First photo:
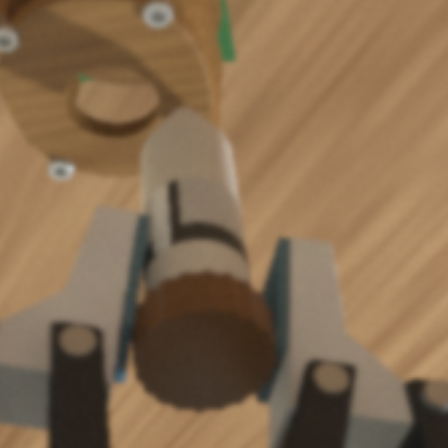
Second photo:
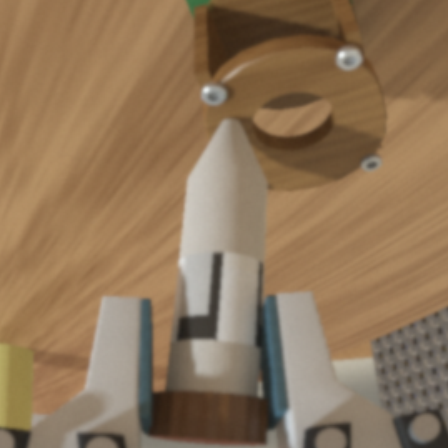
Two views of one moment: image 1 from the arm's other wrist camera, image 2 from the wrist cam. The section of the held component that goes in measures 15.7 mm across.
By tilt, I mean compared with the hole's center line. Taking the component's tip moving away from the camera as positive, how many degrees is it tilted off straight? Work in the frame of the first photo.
12°

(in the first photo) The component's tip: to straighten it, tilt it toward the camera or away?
Toward, by 12°.

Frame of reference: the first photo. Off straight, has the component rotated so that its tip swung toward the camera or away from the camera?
Away from the camera

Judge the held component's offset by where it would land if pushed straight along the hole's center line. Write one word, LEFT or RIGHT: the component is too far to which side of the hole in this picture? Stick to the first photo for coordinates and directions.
RIGHT

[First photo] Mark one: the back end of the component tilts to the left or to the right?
right
